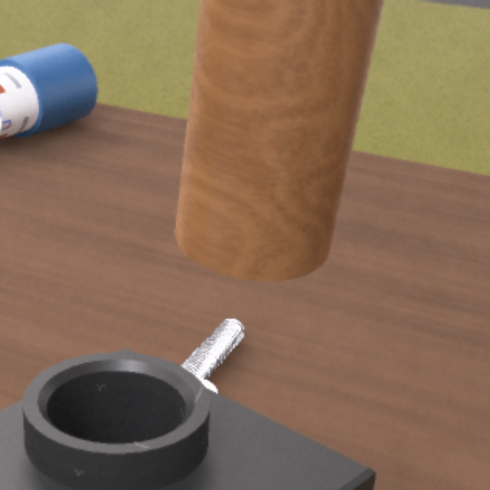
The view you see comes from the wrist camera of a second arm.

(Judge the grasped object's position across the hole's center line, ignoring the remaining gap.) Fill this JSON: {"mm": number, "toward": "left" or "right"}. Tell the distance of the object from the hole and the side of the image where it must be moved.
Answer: {"mm": 17.0, "toward": "left"}

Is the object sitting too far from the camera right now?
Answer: No

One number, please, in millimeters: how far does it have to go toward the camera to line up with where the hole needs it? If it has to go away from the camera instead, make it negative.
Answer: -1.5 mm

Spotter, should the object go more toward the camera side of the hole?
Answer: No

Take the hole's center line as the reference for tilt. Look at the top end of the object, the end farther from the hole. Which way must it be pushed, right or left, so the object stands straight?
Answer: Left

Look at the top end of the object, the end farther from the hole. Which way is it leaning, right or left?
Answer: Right

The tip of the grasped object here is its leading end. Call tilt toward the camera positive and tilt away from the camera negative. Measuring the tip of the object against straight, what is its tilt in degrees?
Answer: -6.7°
